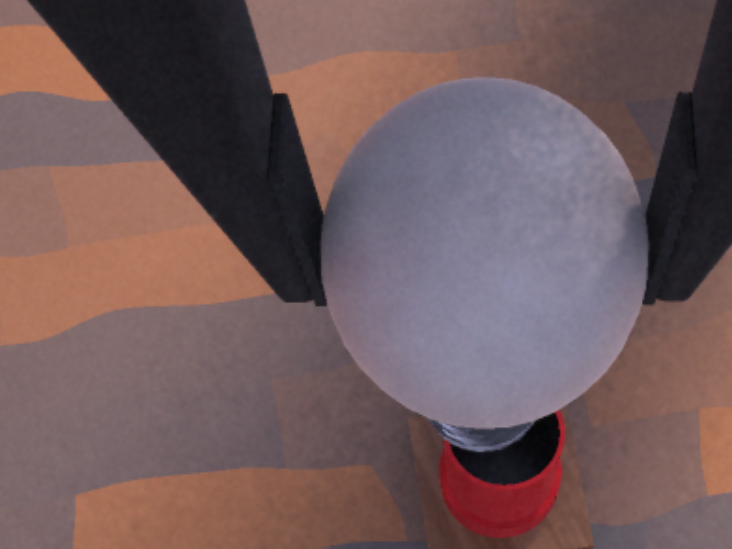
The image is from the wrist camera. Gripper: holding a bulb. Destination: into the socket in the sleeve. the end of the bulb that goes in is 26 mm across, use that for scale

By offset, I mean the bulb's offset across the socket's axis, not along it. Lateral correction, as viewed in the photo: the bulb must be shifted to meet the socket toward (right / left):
Right

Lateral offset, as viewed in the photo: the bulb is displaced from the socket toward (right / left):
Left

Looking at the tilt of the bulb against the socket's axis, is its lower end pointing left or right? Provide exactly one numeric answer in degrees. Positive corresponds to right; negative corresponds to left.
0

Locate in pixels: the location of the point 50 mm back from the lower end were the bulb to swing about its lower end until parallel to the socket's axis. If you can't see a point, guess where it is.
[483, 257]

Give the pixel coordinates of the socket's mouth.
[504, 431]

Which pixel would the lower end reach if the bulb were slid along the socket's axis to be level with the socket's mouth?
[479, 437]

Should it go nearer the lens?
No

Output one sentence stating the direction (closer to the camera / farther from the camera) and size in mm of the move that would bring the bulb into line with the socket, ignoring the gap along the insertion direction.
Move it 2 mm farther from the camera.

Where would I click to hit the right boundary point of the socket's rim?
[559, 435]

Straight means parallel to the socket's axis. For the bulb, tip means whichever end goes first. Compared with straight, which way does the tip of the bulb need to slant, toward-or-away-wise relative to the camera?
Toward the camera

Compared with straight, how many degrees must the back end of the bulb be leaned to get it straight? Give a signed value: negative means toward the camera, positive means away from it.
+5°

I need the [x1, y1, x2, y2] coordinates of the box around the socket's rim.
[448, 380, 559, 485]

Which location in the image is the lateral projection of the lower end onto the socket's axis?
[508, 389]

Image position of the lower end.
[480, 395]
